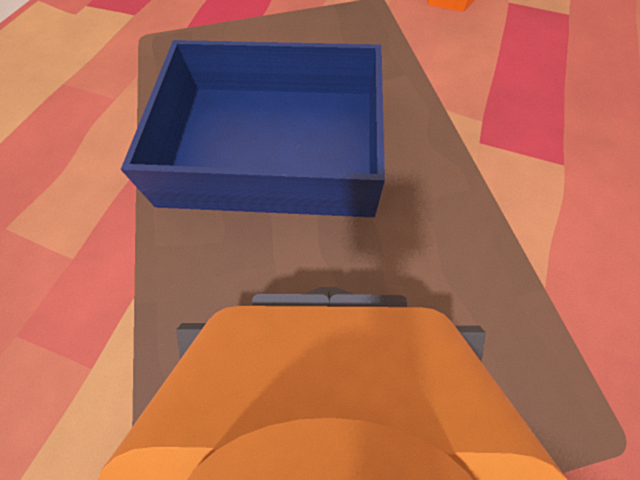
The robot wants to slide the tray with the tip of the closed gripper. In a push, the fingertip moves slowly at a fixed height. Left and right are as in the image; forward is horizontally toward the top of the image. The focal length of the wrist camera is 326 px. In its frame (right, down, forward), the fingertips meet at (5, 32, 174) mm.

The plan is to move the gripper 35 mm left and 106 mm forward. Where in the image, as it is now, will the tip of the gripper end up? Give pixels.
(275, 146)

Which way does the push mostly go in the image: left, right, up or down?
up

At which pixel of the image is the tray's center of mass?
(271, 132)

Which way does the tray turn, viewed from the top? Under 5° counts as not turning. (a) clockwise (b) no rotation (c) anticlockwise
b

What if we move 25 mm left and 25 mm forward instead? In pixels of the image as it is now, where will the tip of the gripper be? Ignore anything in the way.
(284, 258)
